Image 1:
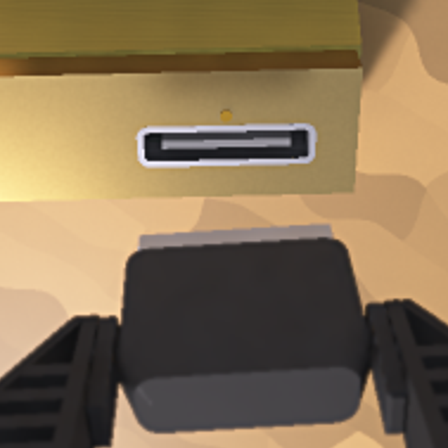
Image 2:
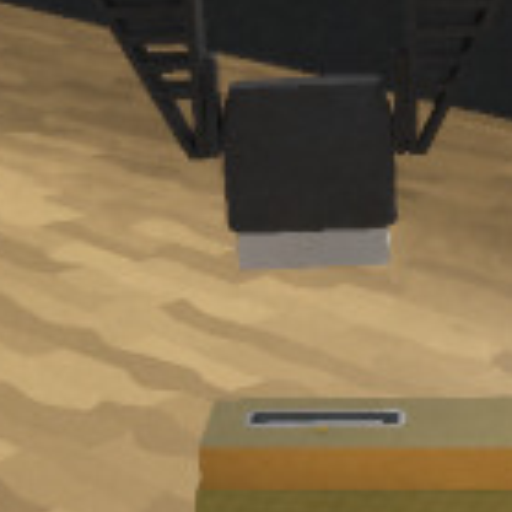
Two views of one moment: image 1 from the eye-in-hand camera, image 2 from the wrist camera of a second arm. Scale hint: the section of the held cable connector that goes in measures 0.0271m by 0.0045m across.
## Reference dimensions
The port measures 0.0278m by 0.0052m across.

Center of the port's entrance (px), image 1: (226, 145)
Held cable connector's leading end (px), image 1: (235, 241)
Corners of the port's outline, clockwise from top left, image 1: (142, 133), (309, 129), (308, 157), (144, 161)
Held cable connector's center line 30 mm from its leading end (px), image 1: (246, 384)
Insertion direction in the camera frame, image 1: [-0.01, -0.57, 0.82]
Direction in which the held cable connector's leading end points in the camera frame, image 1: [-0.03, -0.61, 0.80]
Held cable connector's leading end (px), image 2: (315, 264)
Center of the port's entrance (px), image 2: (325, 418)
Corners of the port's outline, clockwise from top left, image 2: (252, 413), (399, 412), (399, 423), (249, 424)
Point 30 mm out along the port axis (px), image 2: (318, 265)
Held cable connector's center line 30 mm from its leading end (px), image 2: (305, 97)
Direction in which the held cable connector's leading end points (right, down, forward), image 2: [0.05, 0.94, 0.34]
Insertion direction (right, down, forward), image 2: [0.03, 0.93, 0.38]
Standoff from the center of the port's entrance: 29.9 mm
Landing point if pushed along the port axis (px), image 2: (321, 417)
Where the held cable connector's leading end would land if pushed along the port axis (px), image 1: (230, 148)
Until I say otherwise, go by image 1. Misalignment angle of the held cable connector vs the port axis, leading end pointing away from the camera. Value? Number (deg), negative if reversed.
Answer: -2
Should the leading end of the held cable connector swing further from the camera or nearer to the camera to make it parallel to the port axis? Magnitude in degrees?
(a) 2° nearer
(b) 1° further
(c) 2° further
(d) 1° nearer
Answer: c
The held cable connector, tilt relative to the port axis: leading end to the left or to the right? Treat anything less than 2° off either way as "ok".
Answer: ok
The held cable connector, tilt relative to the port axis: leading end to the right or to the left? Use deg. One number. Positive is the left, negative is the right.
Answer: 1
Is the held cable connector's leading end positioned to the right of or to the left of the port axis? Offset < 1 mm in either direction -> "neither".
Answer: neither
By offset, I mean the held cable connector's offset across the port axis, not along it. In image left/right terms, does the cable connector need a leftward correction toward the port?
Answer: Yes
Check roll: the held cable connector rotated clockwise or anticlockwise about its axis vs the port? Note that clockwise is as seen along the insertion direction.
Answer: Anticlockwise
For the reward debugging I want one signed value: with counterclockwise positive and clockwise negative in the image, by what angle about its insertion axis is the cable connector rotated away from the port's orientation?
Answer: 2°
